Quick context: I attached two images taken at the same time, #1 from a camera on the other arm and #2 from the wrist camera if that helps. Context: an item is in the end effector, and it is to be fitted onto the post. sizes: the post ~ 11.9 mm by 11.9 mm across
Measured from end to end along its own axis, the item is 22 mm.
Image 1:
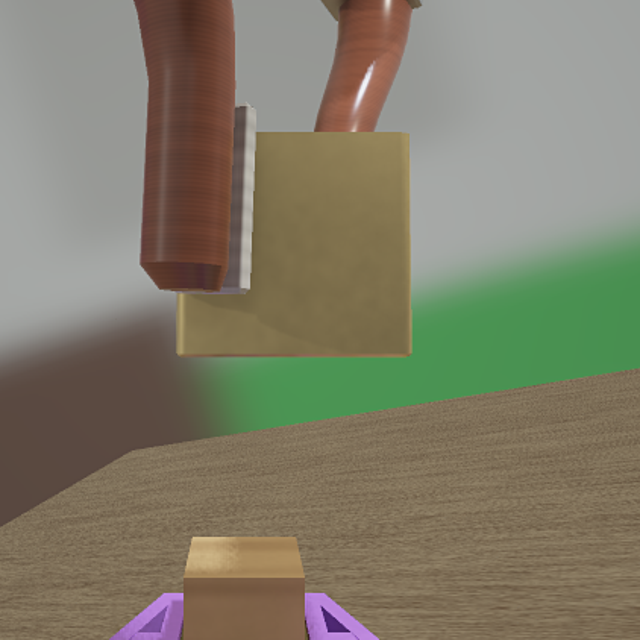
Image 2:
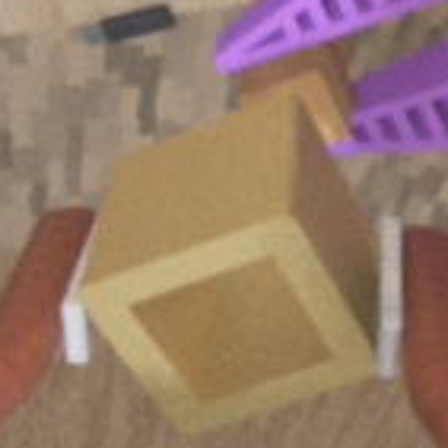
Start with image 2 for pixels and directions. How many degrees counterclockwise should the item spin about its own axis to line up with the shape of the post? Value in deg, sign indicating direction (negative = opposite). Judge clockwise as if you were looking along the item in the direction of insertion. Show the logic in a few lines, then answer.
Across its leading end, its midline runs from (161, 229) to (338, 164)
Matched to the post, that would run from (161, 228) to (339, 165)
So it's rolled about 1° counterclockwise
Answer: -1

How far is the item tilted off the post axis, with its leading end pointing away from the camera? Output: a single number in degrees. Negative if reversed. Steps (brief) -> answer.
If it were straight, the item would be seen about 38° from end-on
It's seen about 38° from end-on
Its back end leans 38 - 38 = 0°
Answer: 0

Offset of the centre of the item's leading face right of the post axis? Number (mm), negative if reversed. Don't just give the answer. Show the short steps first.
Leading end at (249, 197), post at (295, 118)
Gap along the axis ≈ 21.7 mm
Pushed straight on, it lands at (260, 99)
Its miss has a component of 36.7 px left
Scale that way ≈ 7.33 px/mm
Offset = 36.7 / 7.33 = 5.0 mm
Answer: -5.0

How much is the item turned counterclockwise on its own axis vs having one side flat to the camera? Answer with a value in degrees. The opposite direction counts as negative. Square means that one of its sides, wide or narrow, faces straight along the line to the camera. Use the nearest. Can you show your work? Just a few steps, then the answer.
Across its leading end, its midline runs from (161, 229) to (338, 164)
Square to the camera, that would run from (149, 188) to (345, 205)
So it's rolled about 31° counterclockwise
Answer: 31

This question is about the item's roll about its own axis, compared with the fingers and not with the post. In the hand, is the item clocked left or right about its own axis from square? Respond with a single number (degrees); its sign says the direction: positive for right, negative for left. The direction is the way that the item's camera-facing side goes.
-26

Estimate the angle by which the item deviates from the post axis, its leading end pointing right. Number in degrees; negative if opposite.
0

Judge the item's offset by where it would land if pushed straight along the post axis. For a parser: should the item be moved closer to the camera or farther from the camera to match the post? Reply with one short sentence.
It should be moved farther from the camera.
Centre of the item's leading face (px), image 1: (286, 349)
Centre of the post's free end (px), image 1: (244, 555)
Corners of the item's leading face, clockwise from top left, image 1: (175, 357), (190, 343), (369, 343), (414, 357)
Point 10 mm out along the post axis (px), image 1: (244, 461)
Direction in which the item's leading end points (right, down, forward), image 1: [0.00, 1.00, -0.04]
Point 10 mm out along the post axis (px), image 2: (293, 160)
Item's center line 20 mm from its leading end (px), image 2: (235, 319)
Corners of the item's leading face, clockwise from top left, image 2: (112, 157), (297, 88), (376, 234), (206, 294)
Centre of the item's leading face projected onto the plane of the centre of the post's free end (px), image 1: (286, 545)

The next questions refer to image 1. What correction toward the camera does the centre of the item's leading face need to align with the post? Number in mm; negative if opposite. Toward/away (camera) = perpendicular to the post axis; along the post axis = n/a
3.3
